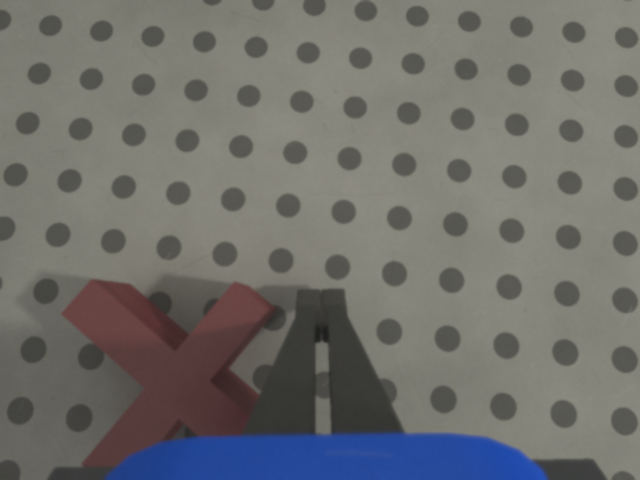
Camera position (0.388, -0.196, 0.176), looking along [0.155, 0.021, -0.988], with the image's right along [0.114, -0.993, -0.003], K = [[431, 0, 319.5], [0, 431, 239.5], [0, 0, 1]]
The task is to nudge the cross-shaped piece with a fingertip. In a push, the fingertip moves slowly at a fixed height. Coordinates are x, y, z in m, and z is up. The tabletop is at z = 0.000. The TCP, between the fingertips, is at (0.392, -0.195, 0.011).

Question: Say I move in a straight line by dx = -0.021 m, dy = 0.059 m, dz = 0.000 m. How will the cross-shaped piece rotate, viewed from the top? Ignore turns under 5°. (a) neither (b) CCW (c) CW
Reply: b
